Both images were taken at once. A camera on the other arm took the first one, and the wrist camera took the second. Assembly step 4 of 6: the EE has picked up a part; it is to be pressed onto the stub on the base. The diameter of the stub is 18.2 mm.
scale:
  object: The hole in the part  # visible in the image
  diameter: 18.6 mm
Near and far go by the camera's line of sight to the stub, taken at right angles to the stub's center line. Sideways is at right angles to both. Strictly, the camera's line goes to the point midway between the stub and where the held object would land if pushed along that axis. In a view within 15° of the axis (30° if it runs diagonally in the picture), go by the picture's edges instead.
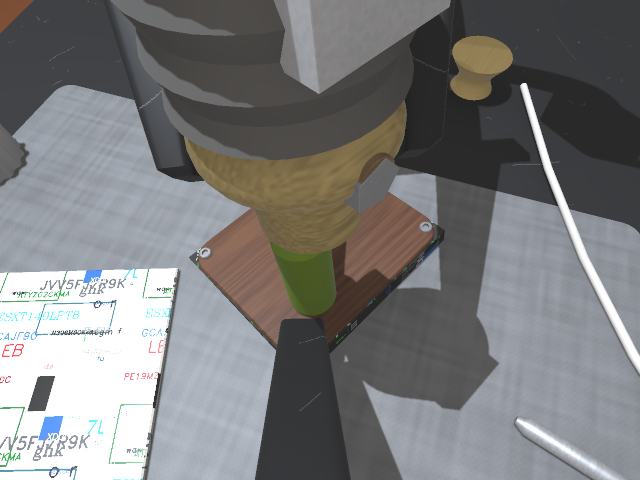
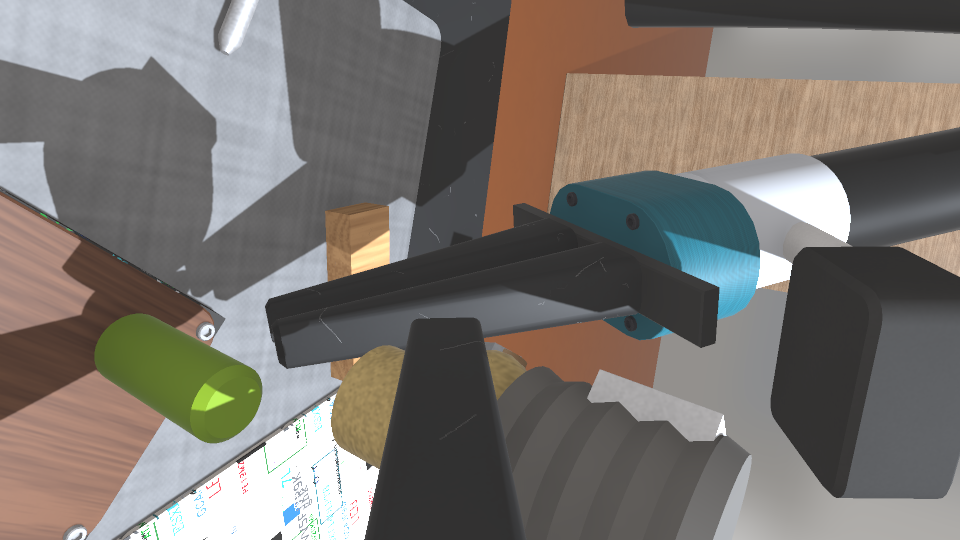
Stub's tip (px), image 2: [233, 407]
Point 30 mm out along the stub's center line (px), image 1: [281, 160]
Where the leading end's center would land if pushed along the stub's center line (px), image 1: [321, 271]
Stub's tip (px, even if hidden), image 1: [298, 232]
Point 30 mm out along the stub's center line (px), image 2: [329, 463]

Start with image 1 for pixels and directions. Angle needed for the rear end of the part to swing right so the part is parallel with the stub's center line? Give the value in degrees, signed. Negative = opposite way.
0.0
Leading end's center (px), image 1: [310, 210]
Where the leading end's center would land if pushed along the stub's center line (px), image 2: [282, 354]
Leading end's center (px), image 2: [371, 397]
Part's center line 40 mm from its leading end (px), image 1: [280, 35]
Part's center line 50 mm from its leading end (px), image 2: [588, 502]

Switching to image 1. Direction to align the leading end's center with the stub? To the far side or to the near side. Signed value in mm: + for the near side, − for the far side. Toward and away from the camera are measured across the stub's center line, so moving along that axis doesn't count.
-15

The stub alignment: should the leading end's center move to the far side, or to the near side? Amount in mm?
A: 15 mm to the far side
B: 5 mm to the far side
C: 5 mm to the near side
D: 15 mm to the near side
A
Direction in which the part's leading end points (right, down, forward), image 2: [-0.82, -0.25, 0.51]

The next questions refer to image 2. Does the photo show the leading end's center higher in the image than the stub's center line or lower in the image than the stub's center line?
Higher

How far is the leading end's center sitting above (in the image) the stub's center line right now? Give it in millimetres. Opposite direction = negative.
15
